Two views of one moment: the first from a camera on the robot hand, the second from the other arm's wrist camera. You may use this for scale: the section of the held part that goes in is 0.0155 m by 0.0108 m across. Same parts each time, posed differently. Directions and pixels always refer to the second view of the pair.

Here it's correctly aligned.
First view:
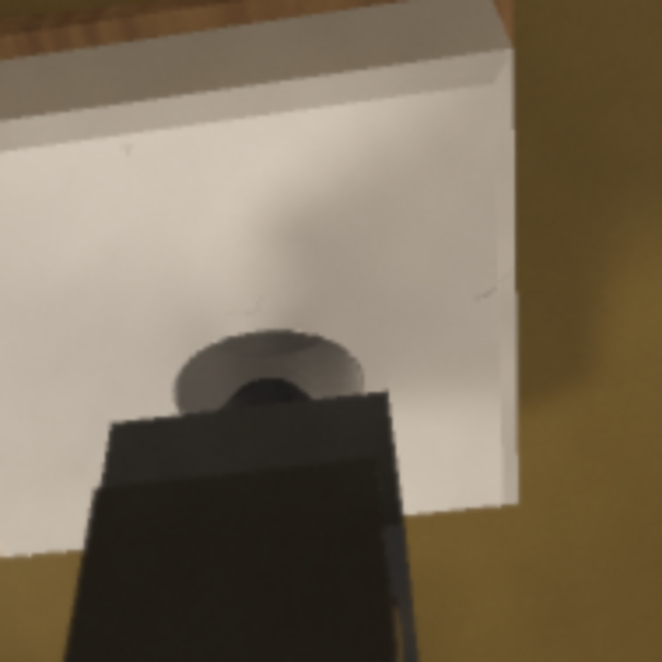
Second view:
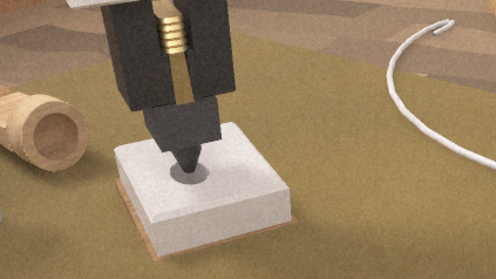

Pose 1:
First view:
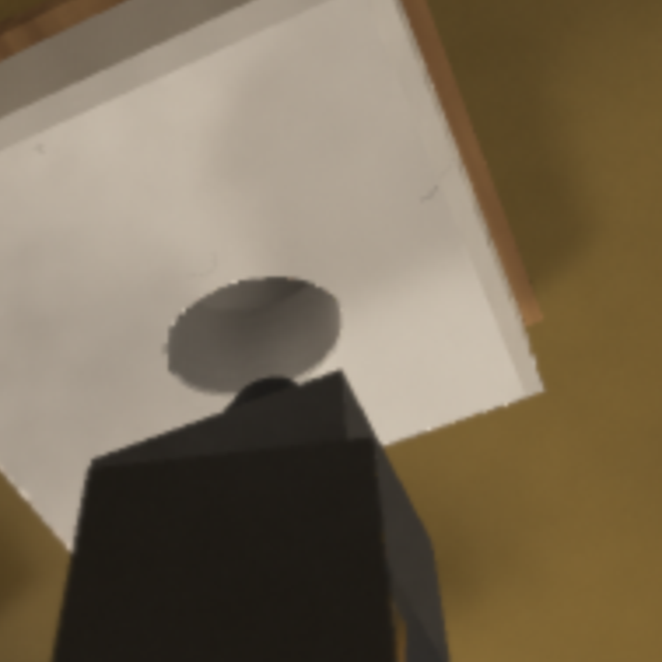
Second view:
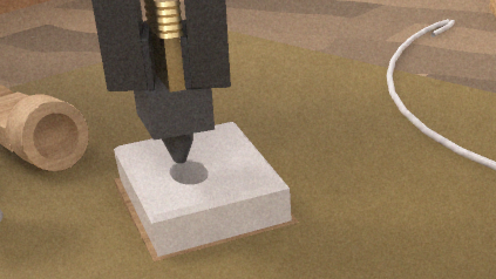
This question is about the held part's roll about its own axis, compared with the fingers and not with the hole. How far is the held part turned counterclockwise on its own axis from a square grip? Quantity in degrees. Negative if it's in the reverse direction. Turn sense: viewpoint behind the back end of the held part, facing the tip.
16
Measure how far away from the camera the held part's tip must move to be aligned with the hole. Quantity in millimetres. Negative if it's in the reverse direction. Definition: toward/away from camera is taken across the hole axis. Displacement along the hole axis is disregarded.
1
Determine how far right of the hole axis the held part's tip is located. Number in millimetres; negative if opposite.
-3
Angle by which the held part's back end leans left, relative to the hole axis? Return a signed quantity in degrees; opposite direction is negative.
-2
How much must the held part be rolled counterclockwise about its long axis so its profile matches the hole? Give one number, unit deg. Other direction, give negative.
0
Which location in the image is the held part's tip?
[179, 159]

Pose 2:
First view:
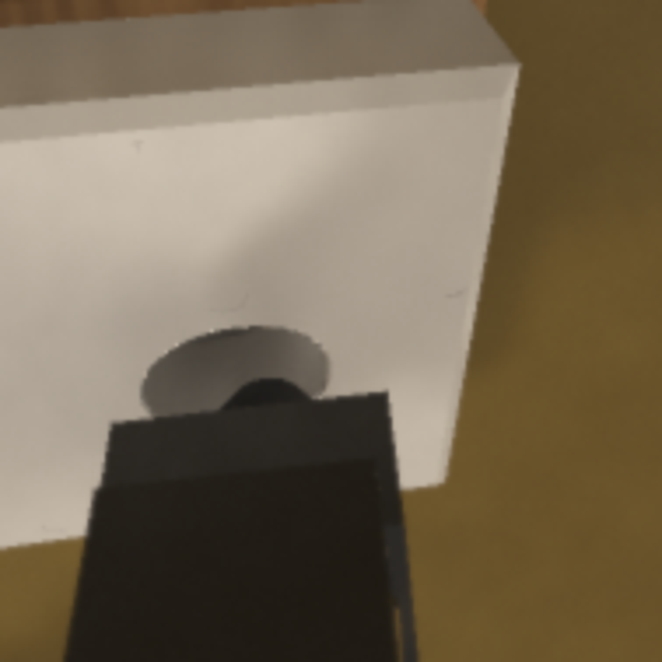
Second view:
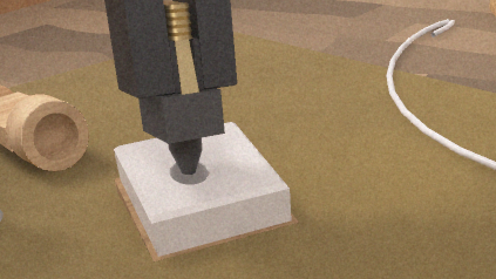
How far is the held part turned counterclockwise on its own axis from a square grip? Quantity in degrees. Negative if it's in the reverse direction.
0
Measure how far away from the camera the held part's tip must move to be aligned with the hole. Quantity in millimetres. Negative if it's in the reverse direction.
3
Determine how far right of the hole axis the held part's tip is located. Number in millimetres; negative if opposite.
0
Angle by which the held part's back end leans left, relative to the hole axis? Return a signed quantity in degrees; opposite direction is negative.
-2
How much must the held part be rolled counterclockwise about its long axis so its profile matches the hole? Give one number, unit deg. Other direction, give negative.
-9
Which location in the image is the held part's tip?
[188, 172]

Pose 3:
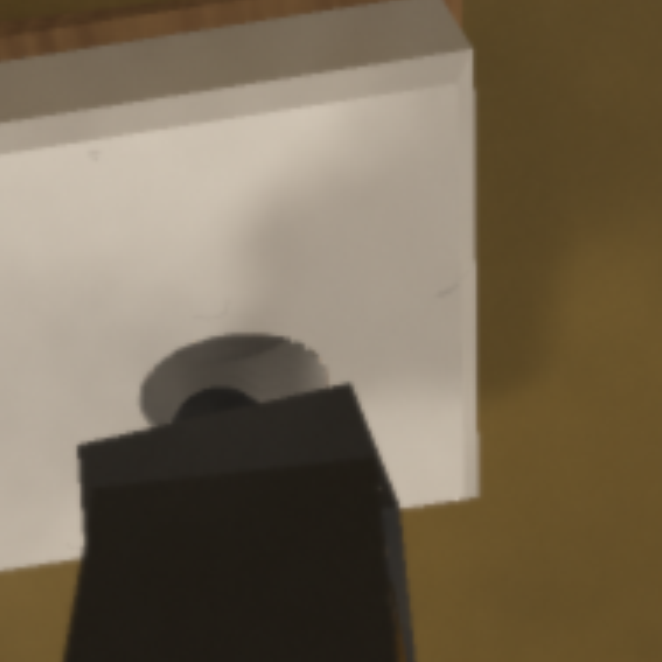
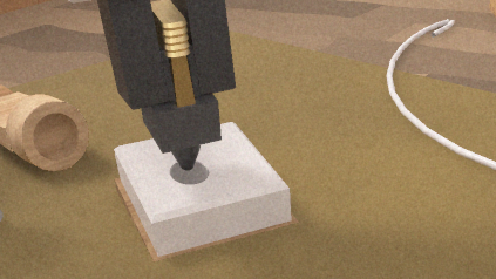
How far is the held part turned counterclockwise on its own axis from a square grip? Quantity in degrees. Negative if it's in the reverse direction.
0
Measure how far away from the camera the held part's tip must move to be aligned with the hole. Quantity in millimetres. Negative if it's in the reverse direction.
-2
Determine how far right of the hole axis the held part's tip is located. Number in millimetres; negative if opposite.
-1
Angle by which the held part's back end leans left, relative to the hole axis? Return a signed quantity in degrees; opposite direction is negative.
-1
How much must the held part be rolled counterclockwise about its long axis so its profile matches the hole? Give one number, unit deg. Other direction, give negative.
-1
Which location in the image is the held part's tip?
[186, 165]
